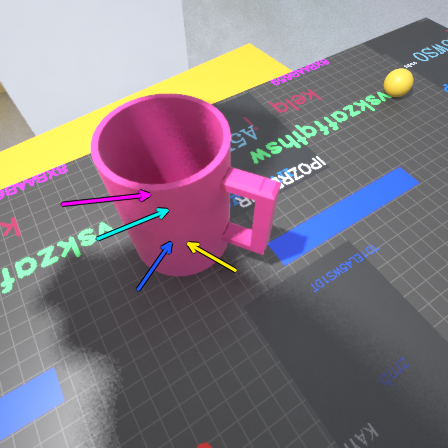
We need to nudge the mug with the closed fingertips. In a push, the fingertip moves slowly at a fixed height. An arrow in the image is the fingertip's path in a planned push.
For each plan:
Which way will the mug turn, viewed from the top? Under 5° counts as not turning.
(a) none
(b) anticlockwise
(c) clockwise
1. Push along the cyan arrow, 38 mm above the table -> a
